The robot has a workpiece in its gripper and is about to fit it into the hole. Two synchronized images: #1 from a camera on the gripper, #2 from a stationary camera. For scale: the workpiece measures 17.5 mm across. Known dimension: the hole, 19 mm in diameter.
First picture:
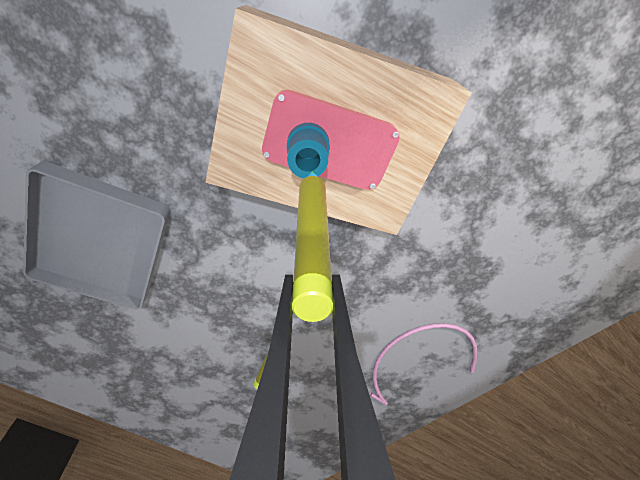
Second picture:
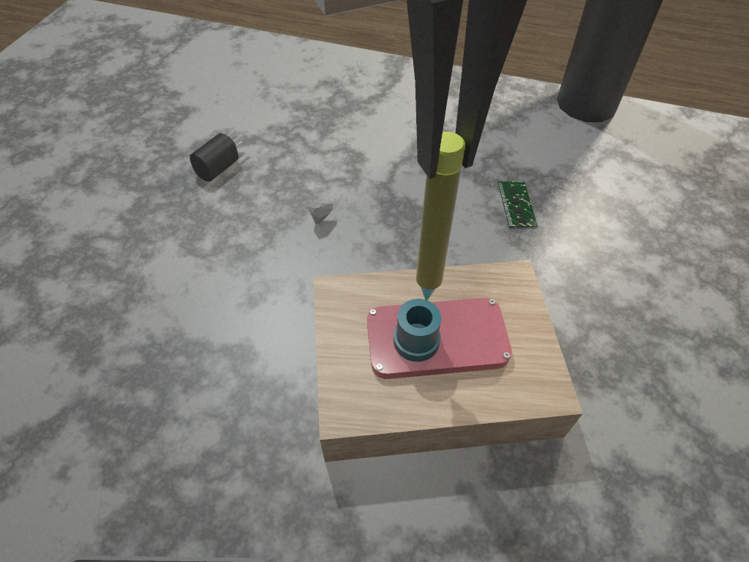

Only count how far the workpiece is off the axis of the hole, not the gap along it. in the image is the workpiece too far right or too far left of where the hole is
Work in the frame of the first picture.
too far right

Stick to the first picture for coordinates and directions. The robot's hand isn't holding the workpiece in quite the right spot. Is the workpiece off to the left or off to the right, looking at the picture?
It's off to the right.

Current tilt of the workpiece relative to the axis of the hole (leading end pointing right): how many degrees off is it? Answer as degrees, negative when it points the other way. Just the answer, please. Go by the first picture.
0
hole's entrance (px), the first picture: (307,160)
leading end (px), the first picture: (312,172)
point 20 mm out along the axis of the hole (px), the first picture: (307,170)
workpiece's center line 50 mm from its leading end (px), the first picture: (312,206)
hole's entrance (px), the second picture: (419,316)
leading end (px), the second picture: (426,299)
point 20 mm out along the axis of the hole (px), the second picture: (421,301)
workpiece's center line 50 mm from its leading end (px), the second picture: (432,254)
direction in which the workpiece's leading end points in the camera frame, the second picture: [-0.01, 0.59, 0.80]
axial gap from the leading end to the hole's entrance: 21.6 mm
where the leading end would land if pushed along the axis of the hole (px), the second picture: (424,316)
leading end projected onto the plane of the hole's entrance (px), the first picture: (312,161)
